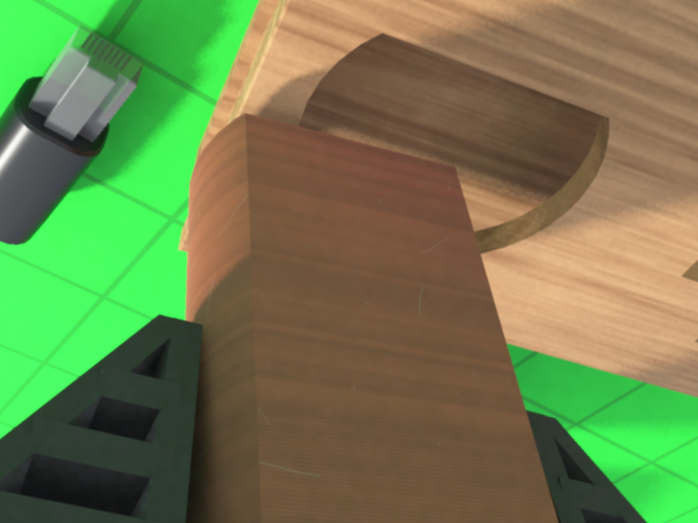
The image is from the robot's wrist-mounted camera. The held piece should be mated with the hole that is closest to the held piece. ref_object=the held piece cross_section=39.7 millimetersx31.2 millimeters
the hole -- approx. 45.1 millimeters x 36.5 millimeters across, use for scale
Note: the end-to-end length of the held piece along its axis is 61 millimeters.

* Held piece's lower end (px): (324, 195)
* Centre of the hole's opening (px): (451, 150)
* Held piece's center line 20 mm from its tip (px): (338, 302)
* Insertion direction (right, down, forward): [0.00, -0.66, 0.75]
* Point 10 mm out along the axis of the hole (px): (458, 196)
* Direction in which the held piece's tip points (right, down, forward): [-0.10, -0.69, 0.71]
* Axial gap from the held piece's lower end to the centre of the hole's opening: 2 mm
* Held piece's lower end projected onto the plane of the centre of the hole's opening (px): (324, 184)
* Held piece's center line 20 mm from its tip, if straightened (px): (322, 298)
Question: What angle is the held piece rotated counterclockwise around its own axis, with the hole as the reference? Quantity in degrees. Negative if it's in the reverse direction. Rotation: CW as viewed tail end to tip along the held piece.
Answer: 0
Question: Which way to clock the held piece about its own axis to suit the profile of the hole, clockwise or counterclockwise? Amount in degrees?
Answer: 0 deg
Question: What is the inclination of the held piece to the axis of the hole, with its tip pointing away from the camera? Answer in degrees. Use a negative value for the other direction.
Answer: -3
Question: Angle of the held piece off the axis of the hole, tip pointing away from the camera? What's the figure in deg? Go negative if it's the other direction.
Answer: -3
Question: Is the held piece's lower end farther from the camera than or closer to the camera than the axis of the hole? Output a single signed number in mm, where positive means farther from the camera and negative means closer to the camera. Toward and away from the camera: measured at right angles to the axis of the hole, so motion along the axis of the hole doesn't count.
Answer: 5
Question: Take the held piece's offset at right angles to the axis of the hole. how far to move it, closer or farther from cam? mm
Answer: closer, 5 mm
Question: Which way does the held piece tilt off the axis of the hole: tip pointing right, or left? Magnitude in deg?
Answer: 6 deg left
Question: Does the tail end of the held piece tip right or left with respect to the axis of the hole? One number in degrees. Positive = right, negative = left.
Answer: 6
